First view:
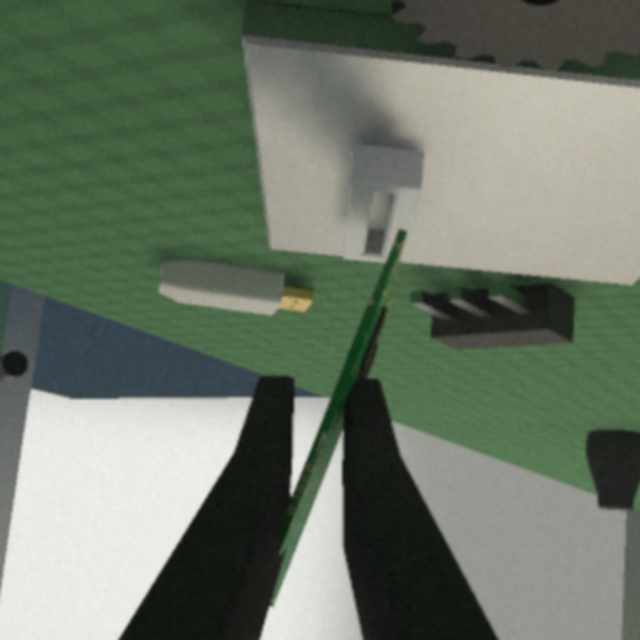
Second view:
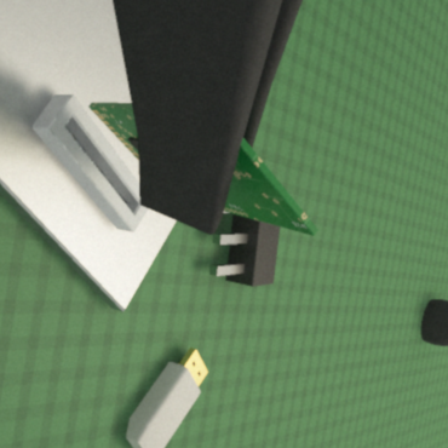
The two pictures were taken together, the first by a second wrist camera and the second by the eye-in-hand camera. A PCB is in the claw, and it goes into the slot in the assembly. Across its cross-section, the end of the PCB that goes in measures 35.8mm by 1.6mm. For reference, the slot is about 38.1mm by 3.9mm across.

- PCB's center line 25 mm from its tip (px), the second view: [177, 159]
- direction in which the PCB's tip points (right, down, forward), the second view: [-0.43, -0.20, 0.88]
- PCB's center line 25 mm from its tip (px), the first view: [346, 392]
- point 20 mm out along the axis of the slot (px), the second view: [158, 173]
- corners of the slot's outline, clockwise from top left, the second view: [73, 116], [140, 203], [134, 213], [66, 127]
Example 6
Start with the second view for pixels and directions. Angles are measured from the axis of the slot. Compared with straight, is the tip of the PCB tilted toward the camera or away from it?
The tip is tilted 22° away from the camera.
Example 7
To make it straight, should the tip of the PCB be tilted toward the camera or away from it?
The tip should be tilted 22° toward the camera.
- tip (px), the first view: [390, 281]
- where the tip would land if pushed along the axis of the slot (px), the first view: [395, 222]
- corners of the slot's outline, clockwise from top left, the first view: [373, 193], [395, 195], [381, 257], [363, 255]
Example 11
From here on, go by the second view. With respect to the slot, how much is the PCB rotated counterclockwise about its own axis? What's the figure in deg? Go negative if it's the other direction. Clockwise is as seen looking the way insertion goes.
0
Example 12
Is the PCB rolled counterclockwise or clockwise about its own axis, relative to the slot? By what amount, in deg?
0°
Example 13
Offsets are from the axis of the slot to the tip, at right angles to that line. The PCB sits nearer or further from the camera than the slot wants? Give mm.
Nearer, 1.7 mm.
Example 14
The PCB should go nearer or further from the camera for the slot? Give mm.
Further, 1.7 mm.
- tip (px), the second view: [133, 151]
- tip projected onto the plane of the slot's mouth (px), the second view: [103, 149]
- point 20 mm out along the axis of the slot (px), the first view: [369, 327]
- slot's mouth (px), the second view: [106, 168]
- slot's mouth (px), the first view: [378, 227]
